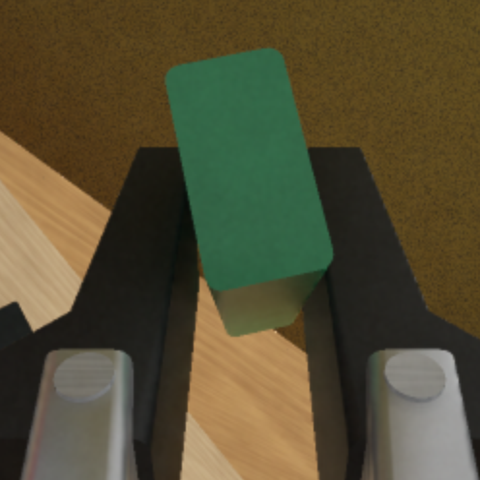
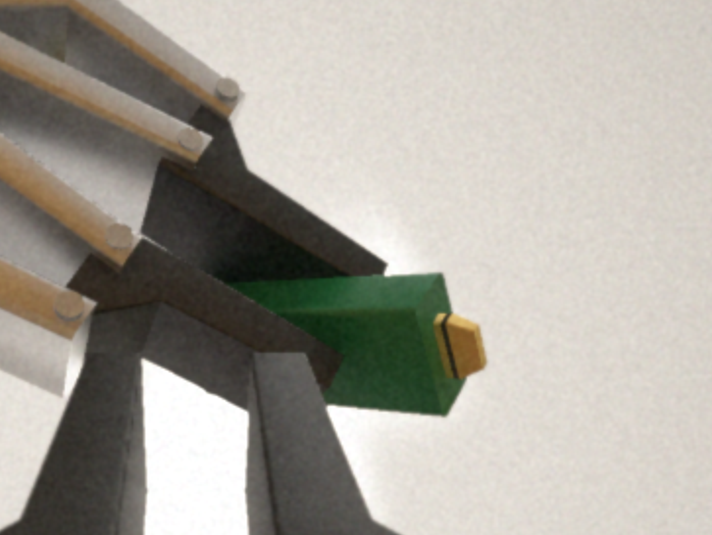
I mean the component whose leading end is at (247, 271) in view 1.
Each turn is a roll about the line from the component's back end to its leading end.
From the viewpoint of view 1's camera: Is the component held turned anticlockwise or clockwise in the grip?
Anticlockwise

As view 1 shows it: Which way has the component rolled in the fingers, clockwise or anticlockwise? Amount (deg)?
Anticlockwise, 12°

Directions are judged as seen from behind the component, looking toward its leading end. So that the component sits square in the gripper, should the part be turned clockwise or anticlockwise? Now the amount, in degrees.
Clockwise, 12°

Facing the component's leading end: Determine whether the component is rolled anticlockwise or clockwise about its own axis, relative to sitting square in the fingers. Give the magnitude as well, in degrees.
Clockwise, 12°
